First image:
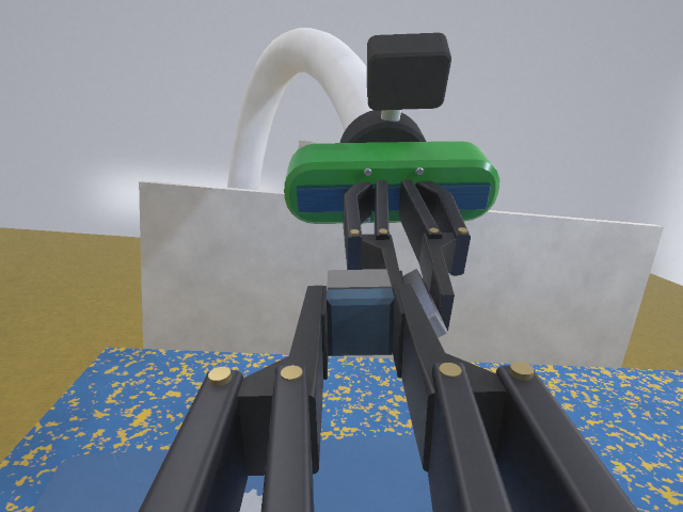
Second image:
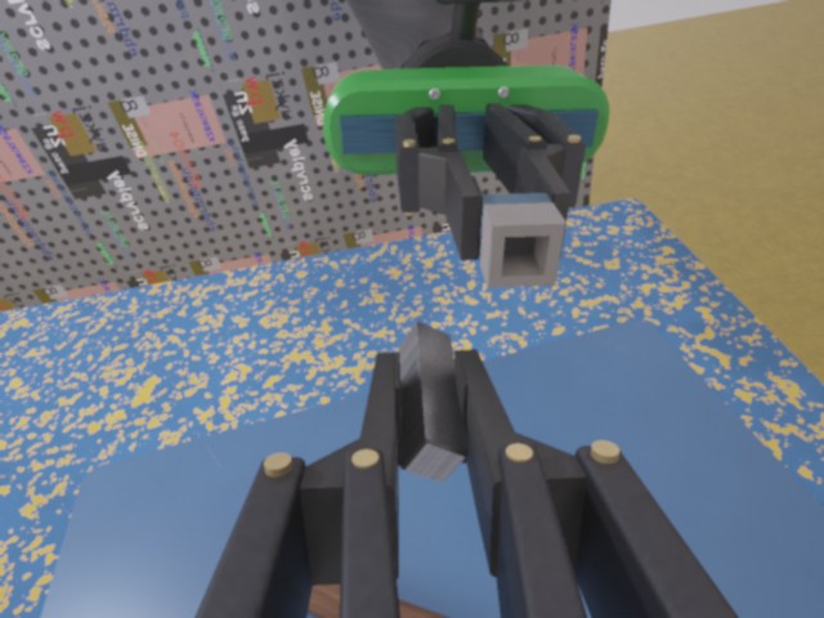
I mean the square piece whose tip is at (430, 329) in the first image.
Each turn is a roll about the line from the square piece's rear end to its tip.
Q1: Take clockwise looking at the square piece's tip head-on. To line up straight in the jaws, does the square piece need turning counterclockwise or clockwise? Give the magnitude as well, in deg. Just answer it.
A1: Clockwise, 30 degrees
